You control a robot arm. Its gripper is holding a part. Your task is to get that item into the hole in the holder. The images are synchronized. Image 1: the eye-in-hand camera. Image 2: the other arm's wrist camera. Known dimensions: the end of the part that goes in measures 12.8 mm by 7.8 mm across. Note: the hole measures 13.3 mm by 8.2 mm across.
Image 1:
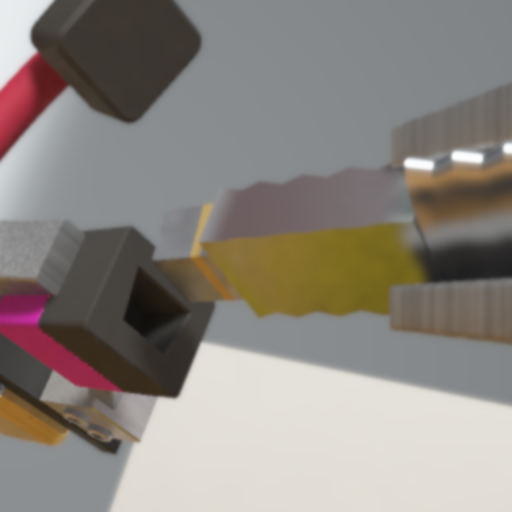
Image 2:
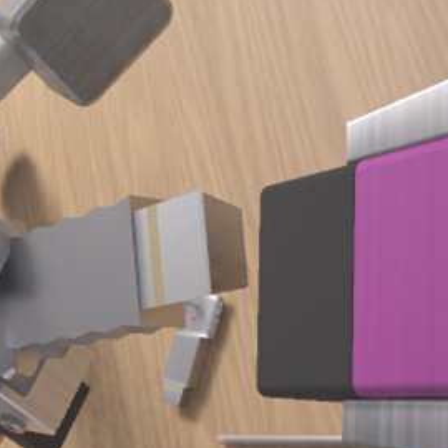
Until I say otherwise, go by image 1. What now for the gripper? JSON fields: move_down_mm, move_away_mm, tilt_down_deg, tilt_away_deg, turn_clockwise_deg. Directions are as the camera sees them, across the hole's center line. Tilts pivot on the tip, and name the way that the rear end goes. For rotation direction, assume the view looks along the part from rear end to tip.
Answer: {"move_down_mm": 8.1, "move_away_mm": 3.1, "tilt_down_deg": 2, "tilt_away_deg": -6, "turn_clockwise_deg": -4}
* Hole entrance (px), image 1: (155, 314)
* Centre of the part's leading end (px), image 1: (178, 260)
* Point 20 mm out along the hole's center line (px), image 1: (265, 316)
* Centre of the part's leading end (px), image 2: (226, 244)
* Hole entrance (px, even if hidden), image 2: (310, 298)
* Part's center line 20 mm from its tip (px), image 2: (100, 277)
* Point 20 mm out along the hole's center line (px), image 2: (175, 314)
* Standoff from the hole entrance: 7.4 mm
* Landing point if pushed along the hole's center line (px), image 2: (281, 233)
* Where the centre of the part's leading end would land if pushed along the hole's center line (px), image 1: (140, 262)
